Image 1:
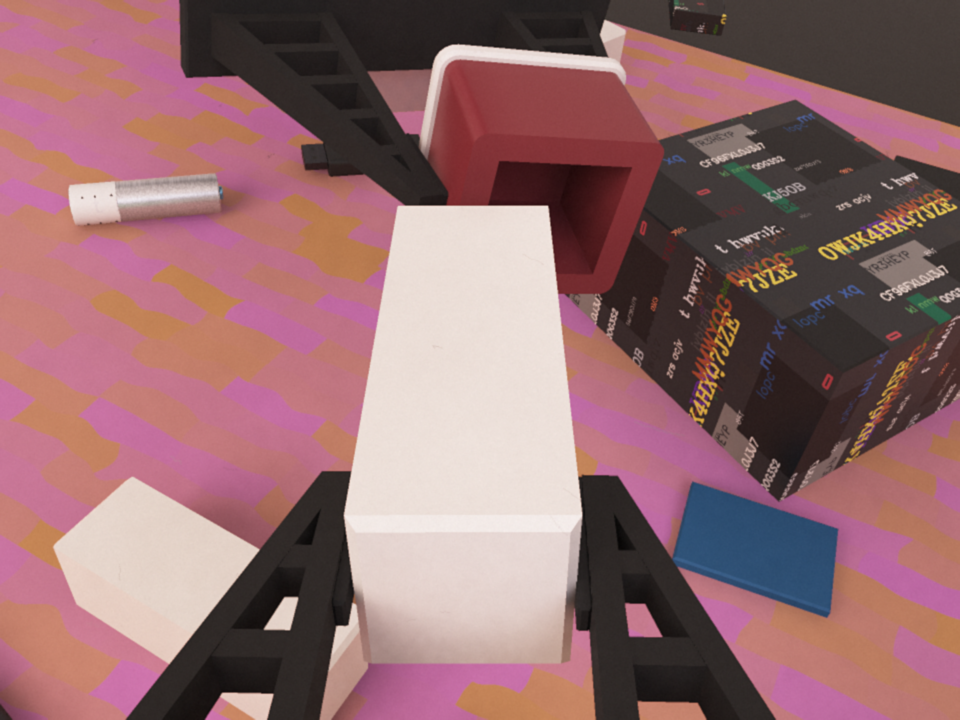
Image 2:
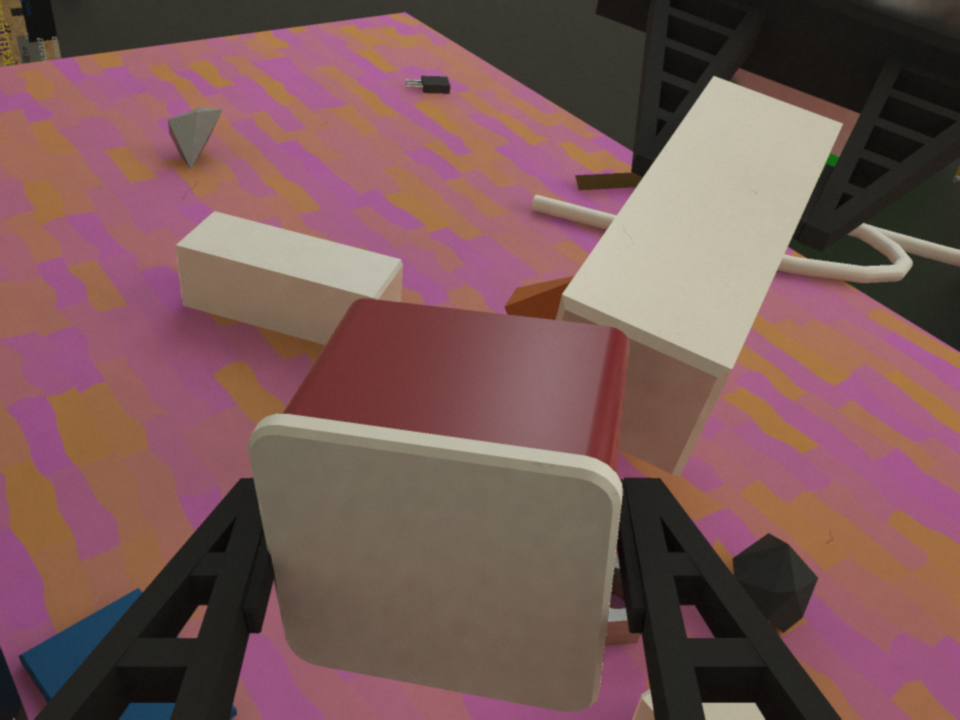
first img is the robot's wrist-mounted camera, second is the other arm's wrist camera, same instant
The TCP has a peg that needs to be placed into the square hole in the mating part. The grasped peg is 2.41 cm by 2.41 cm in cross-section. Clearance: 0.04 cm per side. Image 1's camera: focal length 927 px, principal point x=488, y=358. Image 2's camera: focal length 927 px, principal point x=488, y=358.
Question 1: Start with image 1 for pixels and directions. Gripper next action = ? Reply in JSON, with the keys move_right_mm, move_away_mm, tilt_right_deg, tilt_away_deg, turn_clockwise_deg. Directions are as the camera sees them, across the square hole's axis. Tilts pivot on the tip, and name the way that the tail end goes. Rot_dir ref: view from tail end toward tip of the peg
{"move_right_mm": 15.2, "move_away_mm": 7.1, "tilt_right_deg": 9, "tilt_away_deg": 14, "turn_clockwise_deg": 11}
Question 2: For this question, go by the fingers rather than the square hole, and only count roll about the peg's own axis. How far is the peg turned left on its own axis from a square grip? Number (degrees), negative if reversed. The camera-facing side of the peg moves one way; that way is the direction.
0.0
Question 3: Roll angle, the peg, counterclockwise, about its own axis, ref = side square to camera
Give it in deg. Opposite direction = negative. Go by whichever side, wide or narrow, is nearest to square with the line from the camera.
2.0
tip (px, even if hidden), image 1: x=473, y=267
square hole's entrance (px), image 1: x=549, y=221
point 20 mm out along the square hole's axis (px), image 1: x=581, y=295
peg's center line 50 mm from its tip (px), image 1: x=468, y=470
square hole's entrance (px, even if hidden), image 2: x=485, y=424
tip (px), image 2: x=620, y=395
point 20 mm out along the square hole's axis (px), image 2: x=514, y=340
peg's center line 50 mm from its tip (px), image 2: x=724, y=209
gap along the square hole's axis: 11.6 mm
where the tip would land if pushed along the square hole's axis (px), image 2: x=612, y=449
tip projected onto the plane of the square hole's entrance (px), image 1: x=459, y=224
